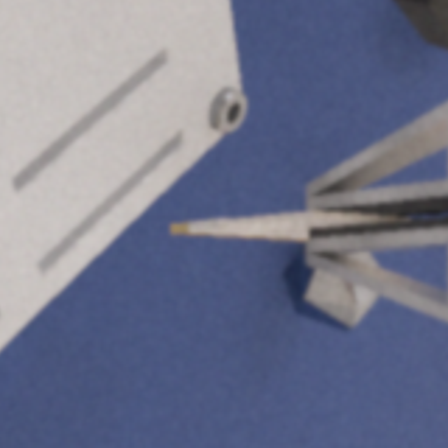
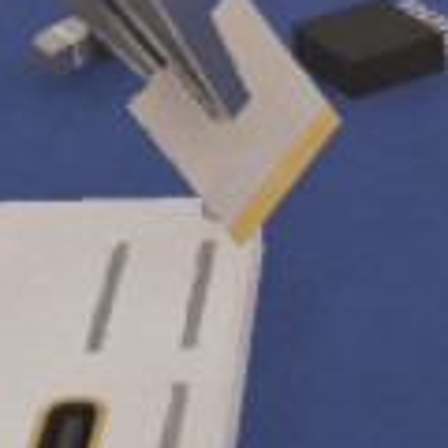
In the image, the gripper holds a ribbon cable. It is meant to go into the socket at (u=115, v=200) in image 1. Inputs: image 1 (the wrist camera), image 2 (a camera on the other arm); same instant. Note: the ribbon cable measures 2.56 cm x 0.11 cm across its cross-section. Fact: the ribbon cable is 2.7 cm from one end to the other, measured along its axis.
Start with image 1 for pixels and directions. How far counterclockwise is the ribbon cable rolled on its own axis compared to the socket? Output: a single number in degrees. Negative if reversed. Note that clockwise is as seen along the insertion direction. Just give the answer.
-40
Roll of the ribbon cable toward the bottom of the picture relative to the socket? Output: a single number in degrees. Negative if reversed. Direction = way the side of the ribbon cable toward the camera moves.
-40
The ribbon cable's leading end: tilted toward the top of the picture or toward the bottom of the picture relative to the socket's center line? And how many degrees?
17° down
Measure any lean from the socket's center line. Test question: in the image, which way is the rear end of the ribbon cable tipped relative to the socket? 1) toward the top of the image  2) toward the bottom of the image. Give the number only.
1
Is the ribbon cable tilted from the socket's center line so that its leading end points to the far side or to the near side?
far side
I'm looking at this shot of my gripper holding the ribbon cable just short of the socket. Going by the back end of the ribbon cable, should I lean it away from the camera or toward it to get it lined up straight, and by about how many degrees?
Away from the camera, 28°
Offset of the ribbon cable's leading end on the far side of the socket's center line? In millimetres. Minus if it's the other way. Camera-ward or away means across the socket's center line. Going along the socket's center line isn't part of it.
+18.3
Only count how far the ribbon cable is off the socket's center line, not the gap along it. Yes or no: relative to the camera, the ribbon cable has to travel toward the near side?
Yes
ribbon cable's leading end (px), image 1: (253, 233)
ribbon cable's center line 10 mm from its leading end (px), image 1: (302, 229)
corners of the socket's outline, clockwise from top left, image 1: (39, 263), (182, 130), (184, 143), (43, 276)
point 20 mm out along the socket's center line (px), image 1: (248, 260)
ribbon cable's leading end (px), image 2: (291, 181)
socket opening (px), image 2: (199, 290)
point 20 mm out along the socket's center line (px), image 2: (191, 164)
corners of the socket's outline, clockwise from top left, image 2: (202, 239), (216, 238), (195, 348), (179, 348)
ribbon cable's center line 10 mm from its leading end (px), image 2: (253, 132)
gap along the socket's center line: 9.2 mm
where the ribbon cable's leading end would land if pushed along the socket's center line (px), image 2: (294, 236)
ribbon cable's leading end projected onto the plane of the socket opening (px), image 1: (198, 209)
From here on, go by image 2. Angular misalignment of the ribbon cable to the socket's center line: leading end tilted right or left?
right
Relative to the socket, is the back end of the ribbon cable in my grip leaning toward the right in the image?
No
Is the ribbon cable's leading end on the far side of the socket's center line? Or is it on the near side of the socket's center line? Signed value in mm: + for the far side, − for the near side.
+12.0
